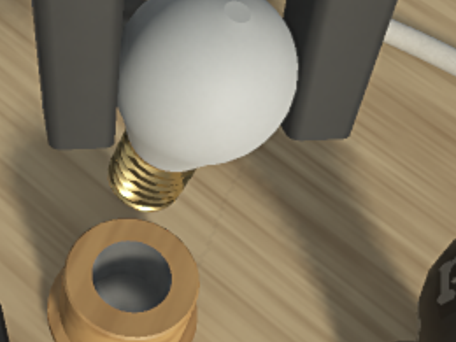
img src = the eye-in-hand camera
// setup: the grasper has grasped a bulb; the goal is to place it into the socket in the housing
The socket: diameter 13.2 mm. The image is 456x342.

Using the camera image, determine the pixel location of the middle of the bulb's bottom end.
[143, 180]

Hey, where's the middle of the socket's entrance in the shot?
[131, 275]

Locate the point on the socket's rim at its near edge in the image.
[122, 311]

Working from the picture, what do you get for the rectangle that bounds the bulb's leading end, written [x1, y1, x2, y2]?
[107, 148, 179, 212]

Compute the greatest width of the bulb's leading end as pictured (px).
75 px

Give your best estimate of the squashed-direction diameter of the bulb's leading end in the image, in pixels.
60 px

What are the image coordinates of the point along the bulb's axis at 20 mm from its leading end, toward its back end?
[186, 102]

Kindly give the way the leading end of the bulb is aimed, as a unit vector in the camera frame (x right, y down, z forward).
[-0.21, 0.48, 0.85]

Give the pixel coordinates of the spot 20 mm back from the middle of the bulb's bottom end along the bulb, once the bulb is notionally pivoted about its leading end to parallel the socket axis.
[163, 99]

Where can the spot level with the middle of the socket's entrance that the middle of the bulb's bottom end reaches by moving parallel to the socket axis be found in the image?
[130, 232]

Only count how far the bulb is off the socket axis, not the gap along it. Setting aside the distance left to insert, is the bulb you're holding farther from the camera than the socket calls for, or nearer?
Farther

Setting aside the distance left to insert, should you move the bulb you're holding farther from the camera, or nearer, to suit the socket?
Nearer
